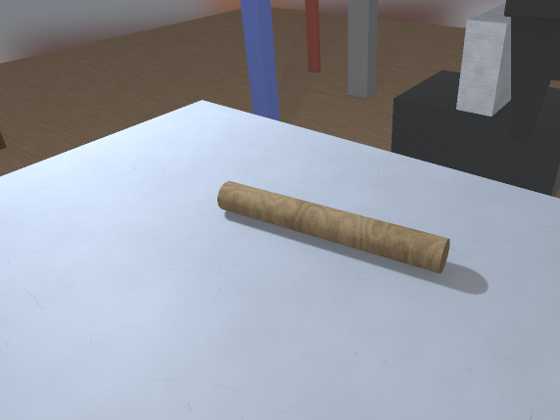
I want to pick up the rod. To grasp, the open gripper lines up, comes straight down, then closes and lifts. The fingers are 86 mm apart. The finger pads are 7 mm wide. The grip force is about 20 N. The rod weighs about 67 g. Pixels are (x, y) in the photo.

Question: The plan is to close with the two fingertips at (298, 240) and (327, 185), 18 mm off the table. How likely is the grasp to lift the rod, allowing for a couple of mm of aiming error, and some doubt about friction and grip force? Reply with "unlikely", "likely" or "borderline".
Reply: borderline
